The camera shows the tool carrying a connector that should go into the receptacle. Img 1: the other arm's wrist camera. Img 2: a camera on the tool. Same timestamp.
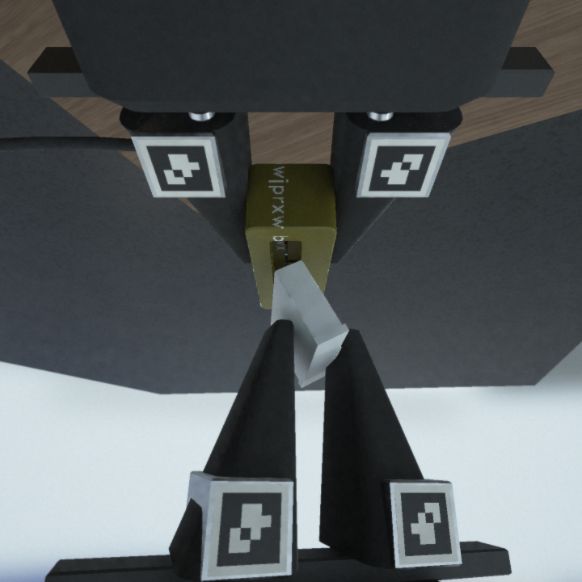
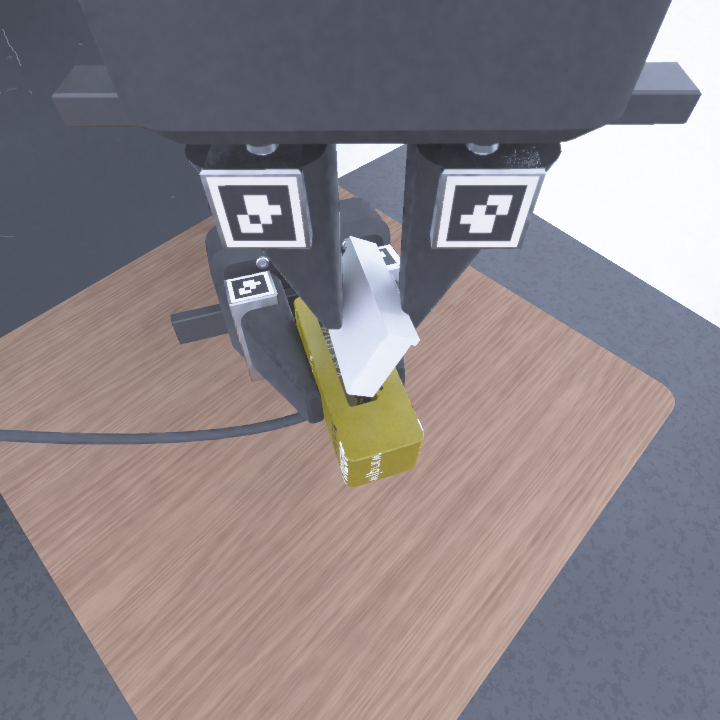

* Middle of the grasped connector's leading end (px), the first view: (284, 297)
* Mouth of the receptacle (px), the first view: (286, 272)
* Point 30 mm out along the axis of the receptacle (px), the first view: (286, 368)
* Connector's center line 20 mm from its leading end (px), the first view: (315, 352)
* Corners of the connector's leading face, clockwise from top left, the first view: (274, 270), (302, 258), (291, 317), (270, 327)
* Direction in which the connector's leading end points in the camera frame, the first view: [-0.47, -0.80, 0.39]
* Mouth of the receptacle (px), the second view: (344, 350)
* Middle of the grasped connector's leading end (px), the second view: (344, 344)
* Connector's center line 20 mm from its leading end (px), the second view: (375, 294)
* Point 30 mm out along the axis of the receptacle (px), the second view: (343, 283)
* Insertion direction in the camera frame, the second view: [-0.02, 0.57, 0.82]
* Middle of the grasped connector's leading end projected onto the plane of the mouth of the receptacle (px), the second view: (344, 359)
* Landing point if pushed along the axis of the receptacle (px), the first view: (284, 275)

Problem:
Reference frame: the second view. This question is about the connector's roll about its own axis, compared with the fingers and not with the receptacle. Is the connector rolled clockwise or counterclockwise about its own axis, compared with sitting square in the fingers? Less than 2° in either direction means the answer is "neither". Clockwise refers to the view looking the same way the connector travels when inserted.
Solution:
Counterclockwise

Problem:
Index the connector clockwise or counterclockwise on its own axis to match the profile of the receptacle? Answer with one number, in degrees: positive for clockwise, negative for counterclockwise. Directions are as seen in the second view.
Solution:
-6

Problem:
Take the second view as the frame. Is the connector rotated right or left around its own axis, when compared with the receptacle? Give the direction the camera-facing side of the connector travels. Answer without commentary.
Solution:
Left

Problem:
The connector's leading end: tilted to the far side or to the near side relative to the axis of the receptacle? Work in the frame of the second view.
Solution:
Near side

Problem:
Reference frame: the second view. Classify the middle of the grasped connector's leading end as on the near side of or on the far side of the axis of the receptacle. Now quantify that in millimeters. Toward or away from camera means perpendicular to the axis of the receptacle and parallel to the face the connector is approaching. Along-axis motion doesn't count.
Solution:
Near side, 3.1 mm

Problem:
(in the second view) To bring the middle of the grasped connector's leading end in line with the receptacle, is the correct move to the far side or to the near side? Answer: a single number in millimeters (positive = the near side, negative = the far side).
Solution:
-3.1

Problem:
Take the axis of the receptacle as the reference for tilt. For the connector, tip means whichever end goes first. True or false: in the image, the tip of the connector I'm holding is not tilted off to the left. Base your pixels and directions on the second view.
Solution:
False

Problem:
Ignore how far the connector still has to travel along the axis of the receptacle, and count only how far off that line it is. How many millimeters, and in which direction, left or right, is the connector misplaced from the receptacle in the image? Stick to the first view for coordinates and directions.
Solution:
0.7 mm, left

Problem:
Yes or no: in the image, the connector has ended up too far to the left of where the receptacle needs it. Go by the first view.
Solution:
Yes
